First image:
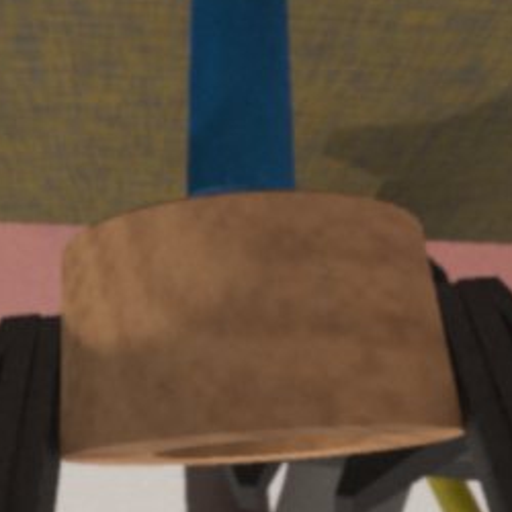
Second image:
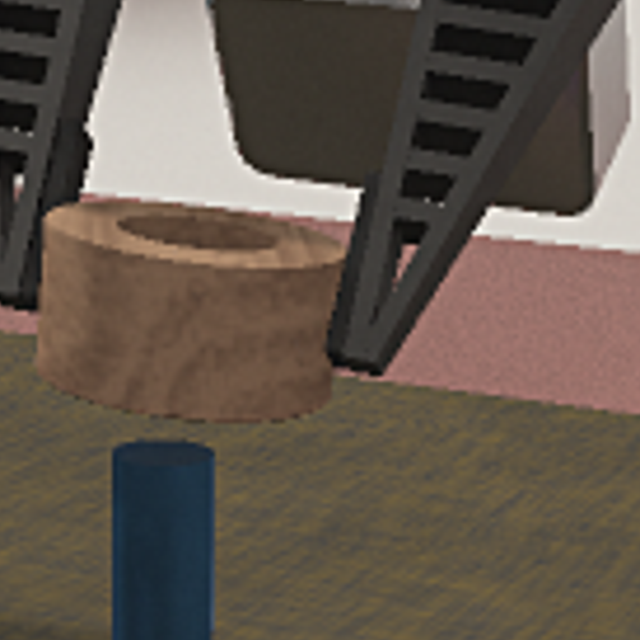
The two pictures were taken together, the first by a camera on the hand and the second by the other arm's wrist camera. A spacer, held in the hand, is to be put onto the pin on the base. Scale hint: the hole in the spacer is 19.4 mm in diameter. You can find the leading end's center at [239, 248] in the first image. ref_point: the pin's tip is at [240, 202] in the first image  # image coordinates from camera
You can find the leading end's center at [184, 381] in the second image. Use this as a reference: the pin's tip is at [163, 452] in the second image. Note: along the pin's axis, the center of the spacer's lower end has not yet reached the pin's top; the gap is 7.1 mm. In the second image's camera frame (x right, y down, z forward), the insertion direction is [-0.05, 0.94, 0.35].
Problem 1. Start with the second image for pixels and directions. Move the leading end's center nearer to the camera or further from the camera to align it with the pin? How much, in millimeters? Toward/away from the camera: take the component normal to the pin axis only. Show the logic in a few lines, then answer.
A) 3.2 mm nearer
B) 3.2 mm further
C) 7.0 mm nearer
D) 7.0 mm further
The second image: leading end at [184, 381], pin at [163, 452]
The first image: leading end at [239, 248], pin at [240, 202]
Let g be the gap along the axis, d the offset away from the second image's camera, and s the offset to the right in the second image
s ≈ 2.5 mm
In the second image it looks 8.6 mm out along the axis: 0.97 g + 0.25 d = 8.6
In the first image it looks 4.5 mm out along the axis: 0.95 g - 0.28 d - 0.11 s = 4.5
Solving: g = 7.1 mm, d = 7.0 mm
=> C
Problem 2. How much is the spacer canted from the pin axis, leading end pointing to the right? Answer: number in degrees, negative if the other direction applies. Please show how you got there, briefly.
Leading end at [184, 381]
10 mm back along its center line: [192, 299]
If it were straight, that would be at [184, 298]
The difference has a component of 7.2 px to the right
At about 8.4 px/mm, that's 7.2 / 8.4 = 0.9 mm
Its back end leans asin(0.9 / 10) = 5° that way, so its leading end points to the left
=> -5
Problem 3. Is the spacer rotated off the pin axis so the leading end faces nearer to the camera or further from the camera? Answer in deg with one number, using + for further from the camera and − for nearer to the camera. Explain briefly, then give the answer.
If it were straight, the spacer would be seen about 77° from end-on
It's seen about 76° from end-on
Its back end leans 77 - 76 = 1° nearer to the camera, so its leading end points further from the camera
=> +1
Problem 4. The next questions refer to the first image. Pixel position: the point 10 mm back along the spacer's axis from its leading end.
[250, 354]
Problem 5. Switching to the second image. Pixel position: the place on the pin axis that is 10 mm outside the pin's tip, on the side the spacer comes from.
[163, 369]
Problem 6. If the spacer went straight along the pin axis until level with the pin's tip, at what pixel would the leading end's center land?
[184, 438]
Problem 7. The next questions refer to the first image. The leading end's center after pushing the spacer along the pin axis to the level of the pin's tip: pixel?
[239, 180]
